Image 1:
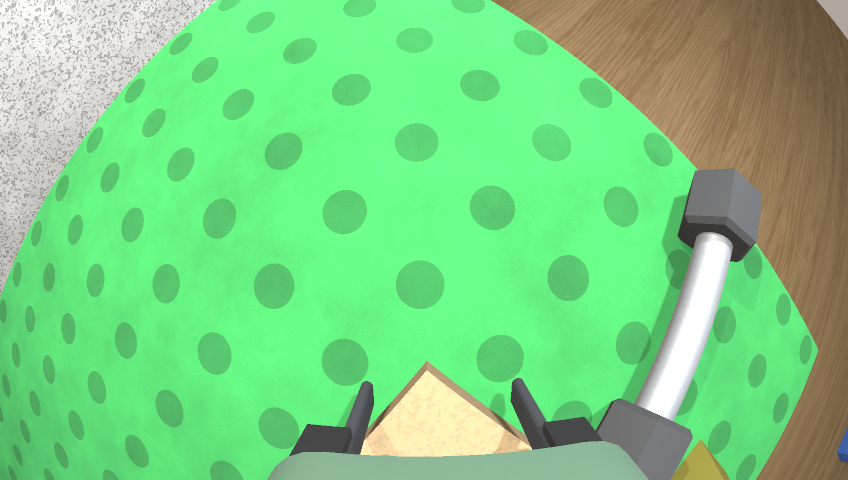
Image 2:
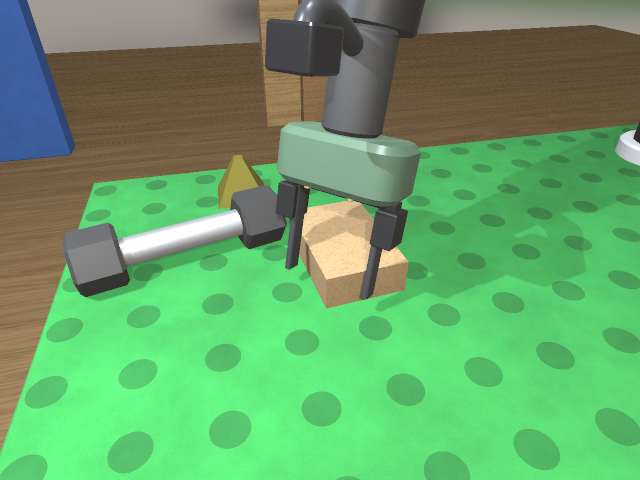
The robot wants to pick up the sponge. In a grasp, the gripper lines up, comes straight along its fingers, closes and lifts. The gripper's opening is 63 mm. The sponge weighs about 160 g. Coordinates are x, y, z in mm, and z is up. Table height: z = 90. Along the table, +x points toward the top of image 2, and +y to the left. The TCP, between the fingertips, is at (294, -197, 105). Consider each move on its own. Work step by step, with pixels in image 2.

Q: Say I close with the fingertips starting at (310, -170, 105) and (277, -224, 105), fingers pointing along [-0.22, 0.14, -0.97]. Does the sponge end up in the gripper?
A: Open fingertips: (294, 267) and (363, 294)
Their height above the table: 15 mm
Way in: clear.
The fingers overlap it by 17 mm from their tips.
They meet a corner or a slope.
That's too steep for friction to hold.
Answer: No.

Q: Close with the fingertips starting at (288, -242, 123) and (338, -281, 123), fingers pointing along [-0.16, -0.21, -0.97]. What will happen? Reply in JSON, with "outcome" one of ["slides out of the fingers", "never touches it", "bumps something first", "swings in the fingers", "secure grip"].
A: Open fingertips: (388, 266) and (427, 230)
Their height above the table: 33 mm
Way in: clear.
Between the pads: nothing. They close 2 mm short of it.
Answer: {"outcome": "never touches it"}
